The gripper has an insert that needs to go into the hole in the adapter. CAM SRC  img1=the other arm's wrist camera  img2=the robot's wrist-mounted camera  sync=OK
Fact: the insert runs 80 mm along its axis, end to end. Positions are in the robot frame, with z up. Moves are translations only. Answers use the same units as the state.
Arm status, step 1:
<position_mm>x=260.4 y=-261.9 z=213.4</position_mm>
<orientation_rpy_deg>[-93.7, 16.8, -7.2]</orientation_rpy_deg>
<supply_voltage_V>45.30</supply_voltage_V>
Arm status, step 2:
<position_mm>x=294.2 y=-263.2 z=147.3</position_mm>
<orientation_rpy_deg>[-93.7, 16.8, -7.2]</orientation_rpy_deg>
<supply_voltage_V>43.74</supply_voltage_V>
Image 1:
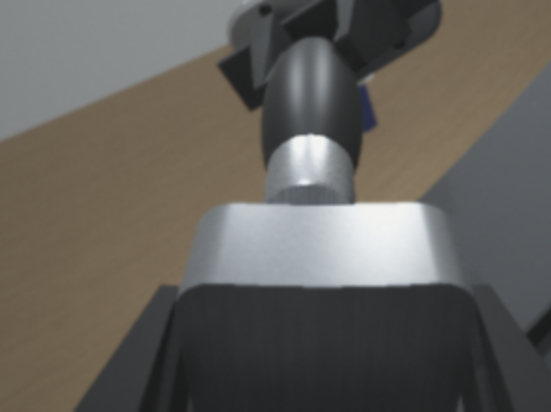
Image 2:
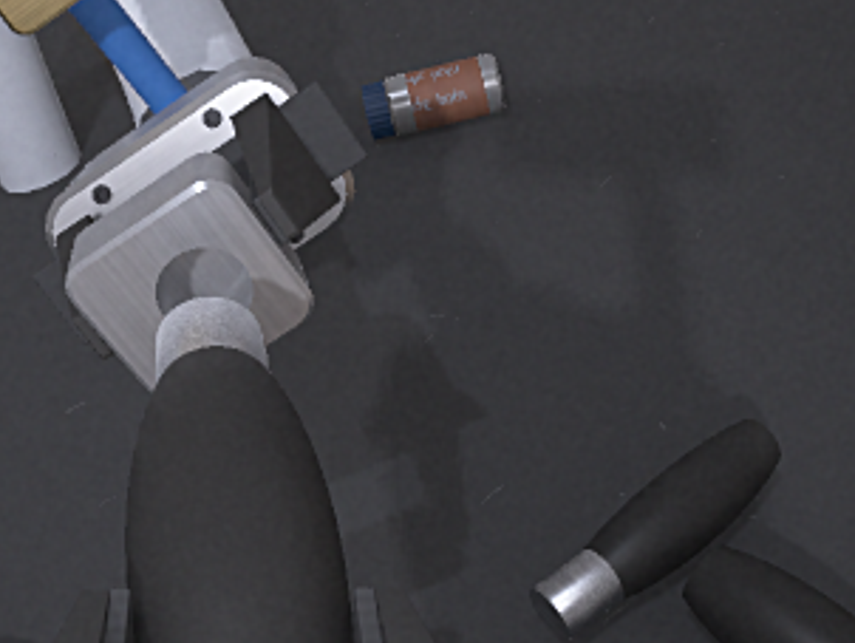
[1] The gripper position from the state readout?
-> x=294.2 y=-263.2 z=147.3
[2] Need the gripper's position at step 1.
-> x=260.4 y=-261.9 z=213.4
